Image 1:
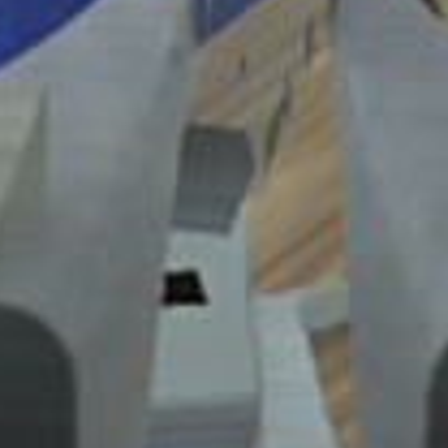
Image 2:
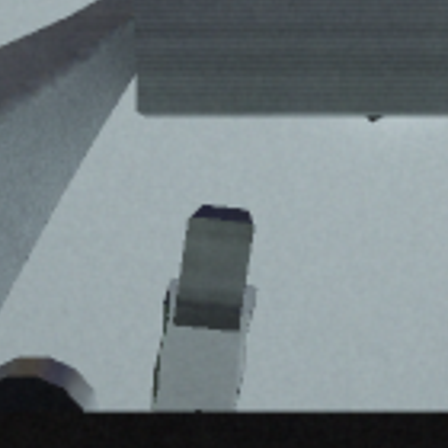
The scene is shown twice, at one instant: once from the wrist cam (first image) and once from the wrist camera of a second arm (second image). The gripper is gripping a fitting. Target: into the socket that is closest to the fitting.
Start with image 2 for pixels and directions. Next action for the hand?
Swing the fitting's tail end 9 deg right, pivoting on its leading end. Turn it 5 deg counterclockwise, as seen from its tail end. Shift the fitting 2 mm right. Then slide it straight in.
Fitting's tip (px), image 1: [191, 216]
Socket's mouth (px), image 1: [169, 288]
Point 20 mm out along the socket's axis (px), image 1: [171, 184]
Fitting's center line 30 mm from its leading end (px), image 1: [255, 30]
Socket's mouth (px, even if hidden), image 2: [239, 81]
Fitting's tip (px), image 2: [223, 213]
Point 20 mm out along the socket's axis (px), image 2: [242, 251]
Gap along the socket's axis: 15 mm
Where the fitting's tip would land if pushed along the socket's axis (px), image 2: [221, 82]
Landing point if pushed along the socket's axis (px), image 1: [188, 293]

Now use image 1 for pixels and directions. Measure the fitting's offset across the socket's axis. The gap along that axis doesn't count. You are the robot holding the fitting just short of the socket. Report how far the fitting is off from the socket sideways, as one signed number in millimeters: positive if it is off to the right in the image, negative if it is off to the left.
+2 mm

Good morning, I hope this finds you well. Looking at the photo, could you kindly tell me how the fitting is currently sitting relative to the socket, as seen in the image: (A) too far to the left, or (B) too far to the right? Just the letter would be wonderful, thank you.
B
